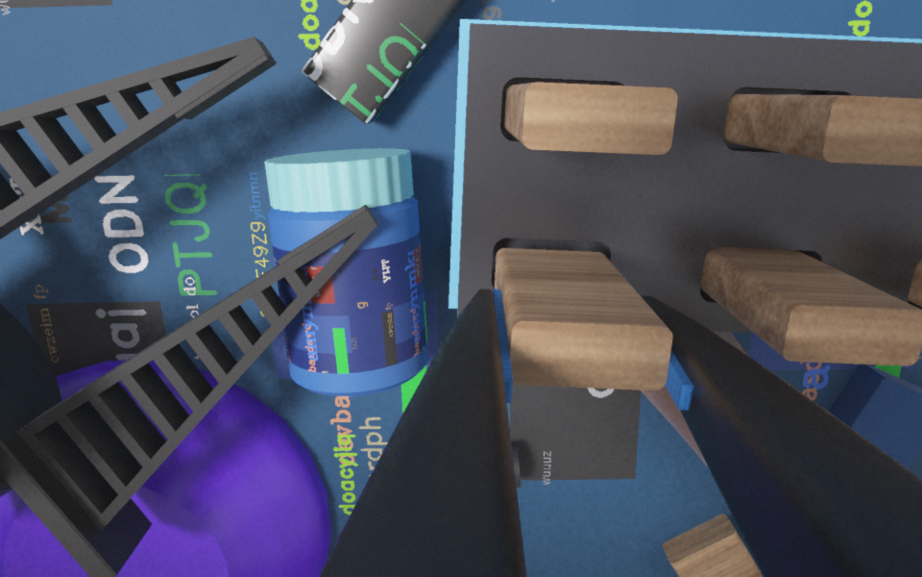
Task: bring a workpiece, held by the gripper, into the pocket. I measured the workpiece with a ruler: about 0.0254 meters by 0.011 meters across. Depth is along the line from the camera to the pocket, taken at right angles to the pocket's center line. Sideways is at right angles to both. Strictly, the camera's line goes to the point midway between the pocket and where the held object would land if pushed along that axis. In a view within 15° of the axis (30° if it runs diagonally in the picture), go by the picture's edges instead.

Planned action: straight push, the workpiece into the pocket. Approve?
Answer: Yes. It's lined up and straight, so guide it straight in.
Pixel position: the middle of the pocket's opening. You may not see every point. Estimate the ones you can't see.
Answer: (550, 268)
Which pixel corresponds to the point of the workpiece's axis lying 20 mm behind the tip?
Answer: (562, 299)
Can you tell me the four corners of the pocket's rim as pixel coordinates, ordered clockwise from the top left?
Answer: (493, 237), (612, 242), (606, 298), (490, 293)
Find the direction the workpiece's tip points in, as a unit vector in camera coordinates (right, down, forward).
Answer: [0.01, -0.28, 0.96]
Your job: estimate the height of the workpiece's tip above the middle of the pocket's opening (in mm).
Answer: 6.6
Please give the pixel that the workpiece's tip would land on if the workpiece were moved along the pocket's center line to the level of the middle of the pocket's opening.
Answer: (546, 265)
